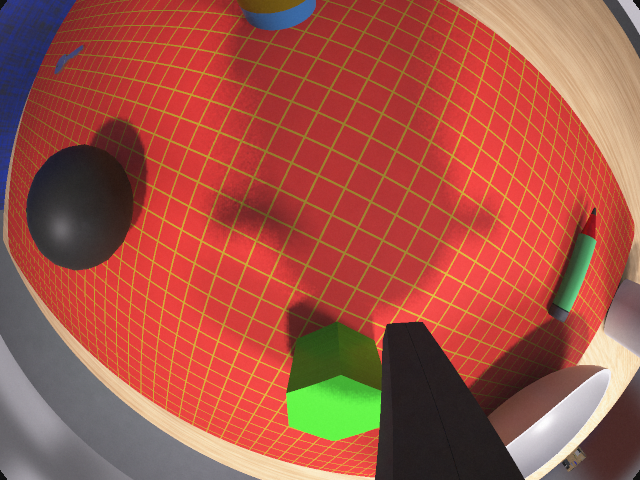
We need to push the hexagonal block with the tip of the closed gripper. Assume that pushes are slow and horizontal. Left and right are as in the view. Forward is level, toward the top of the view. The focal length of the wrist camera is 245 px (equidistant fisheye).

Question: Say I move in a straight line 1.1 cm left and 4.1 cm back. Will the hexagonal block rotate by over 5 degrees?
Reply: Yes.

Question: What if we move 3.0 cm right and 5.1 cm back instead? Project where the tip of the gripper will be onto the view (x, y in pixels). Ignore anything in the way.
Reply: (440, 404)

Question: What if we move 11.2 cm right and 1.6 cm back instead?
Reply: (565, 325)

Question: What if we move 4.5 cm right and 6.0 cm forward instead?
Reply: (515, 175)

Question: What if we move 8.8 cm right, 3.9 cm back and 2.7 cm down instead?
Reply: (505, 343)

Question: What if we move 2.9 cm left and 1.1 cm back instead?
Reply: (324, 354)

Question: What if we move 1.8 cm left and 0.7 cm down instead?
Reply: (352, 321)

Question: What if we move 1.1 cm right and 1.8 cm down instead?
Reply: (414, 306)
